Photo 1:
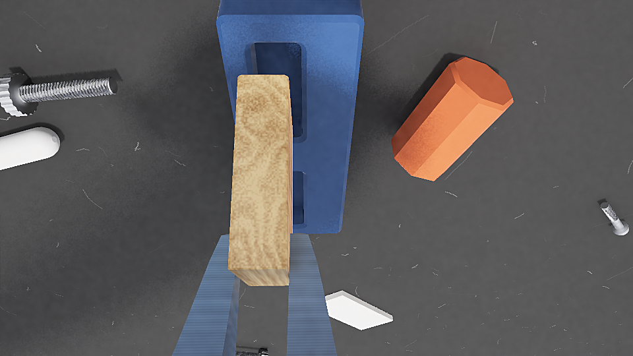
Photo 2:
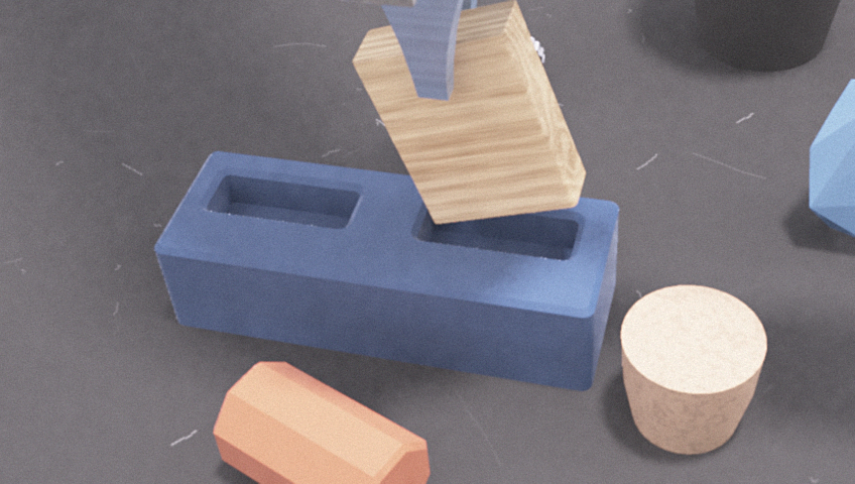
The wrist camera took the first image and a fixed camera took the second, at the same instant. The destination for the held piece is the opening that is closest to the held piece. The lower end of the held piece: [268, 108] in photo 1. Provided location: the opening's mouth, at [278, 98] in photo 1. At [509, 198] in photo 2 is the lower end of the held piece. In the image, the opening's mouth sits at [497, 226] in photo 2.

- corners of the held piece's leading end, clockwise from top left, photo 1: [236, 74], [288, 74], [293, 135], [253, 135]
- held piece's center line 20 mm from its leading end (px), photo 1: [267, 176]
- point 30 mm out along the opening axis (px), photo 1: [275, 179]
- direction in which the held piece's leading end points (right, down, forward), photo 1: [-0.01, -0.94, 0.33]
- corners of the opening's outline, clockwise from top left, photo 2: [430, 196], [580, 216], [569, 257], [415, 235]
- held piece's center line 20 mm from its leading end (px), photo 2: [478, 130]
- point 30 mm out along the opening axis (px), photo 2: [492, 125]
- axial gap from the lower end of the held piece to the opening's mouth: 7 mm
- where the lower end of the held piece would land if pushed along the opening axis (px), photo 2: [510, 220]
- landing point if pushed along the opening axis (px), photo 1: [269, 92]

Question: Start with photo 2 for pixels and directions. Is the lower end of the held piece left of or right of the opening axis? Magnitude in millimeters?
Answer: 3 mm right

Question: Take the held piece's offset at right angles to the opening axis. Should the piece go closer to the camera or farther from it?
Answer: Closer

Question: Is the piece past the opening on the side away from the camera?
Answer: Yes

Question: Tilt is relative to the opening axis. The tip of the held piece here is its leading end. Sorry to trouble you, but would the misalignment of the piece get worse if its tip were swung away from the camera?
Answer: No

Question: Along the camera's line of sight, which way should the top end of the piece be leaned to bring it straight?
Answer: Toward the camera

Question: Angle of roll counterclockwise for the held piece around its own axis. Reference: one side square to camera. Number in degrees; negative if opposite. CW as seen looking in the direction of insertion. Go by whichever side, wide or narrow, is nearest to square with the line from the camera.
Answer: -28

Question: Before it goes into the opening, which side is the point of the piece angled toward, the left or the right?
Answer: It's angled toward the right.

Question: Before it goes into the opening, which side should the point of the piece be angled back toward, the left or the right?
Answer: It should be angled back toward the left.

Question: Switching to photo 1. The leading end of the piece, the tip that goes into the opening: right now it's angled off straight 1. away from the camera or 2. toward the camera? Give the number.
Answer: 2

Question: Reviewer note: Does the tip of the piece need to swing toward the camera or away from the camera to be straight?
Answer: The tip needs to swing 19° away from the camera.
